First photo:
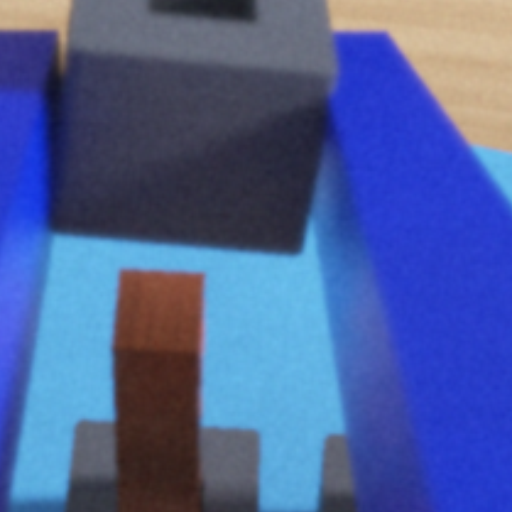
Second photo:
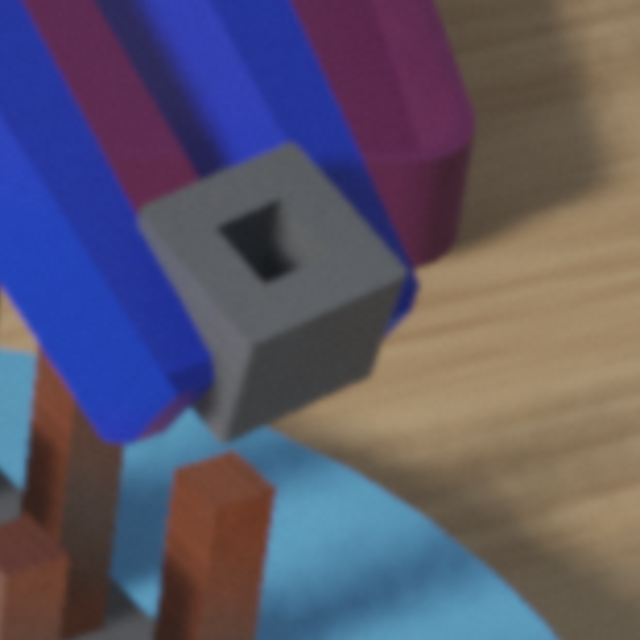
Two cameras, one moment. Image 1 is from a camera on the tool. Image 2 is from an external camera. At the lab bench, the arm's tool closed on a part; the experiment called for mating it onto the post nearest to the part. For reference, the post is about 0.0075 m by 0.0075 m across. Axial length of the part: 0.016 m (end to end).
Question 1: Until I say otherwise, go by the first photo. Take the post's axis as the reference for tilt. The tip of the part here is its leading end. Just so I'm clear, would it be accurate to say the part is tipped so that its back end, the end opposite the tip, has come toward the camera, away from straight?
No
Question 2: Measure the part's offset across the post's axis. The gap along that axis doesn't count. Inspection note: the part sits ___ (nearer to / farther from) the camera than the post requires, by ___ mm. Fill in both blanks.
Farther from, 1 mm
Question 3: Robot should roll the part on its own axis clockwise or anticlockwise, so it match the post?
clockwise
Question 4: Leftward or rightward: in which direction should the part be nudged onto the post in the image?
Leftward
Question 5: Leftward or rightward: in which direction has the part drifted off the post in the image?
Rightward
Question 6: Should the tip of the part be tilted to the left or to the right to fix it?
The tip should be tilted to the right.
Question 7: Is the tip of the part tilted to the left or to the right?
The tip is tilted to the left.
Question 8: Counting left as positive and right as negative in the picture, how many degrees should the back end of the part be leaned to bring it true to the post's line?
7.3°
